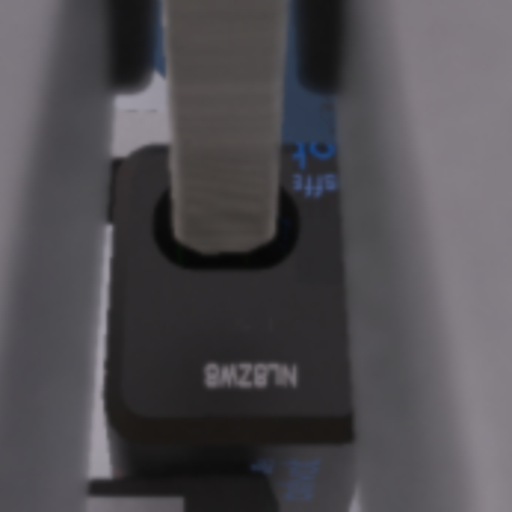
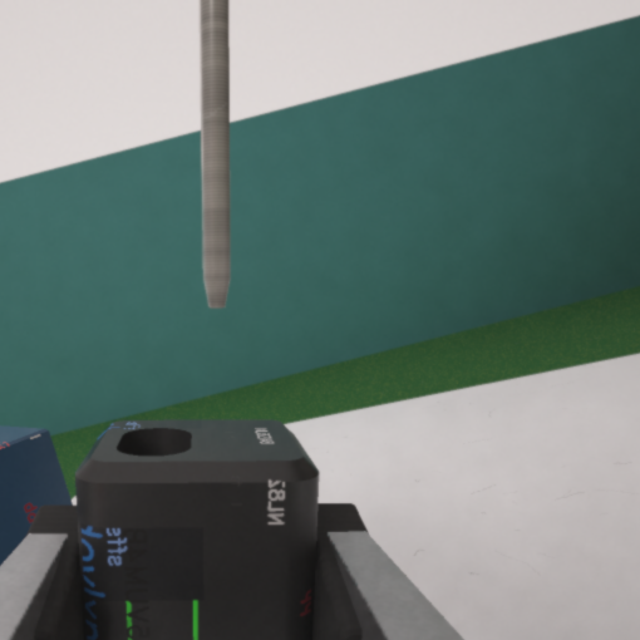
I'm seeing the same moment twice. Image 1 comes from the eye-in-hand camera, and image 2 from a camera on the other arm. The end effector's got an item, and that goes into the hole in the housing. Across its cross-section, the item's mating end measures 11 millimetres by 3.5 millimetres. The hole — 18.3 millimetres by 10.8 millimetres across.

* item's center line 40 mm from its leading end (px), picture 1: (225, 72)
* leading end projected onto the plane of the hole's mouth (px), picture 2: (216, 441)
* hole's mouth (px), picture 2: (155, 440)
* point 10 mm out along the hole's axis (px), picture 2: (154, 374)
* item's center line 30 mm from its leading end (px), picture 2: (214, 69)
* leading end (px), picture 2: (216, 306)

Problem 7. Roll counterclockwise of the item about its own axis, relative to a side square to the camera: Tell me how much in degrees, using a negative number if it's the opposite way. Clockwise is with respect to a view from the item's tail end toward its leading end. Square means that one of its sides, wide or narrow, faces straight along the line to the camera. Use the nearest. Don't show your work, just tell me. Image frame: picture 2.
3
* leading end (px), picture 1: (224, 242)

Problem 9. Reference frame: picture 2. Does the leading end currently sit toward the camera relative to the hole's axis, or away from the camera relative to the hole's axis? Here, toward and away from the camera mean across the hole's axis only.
toward

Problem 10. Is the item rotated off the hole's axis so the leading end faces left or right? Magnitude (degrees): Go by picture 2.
right, 1°
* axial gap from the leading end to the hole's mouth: 19.6 mm
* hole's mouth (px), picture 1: (226, 222)
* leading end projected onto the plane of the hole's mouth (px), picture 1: (221, 304)
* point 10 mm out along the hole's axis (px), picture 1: (227, 190)

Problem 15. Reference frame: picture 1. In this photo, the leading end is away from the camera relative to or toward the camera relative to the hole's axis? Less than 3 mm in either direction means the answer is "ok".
toward

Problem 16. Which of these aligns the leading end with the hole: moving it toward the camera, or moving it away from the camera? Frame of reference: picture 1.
away
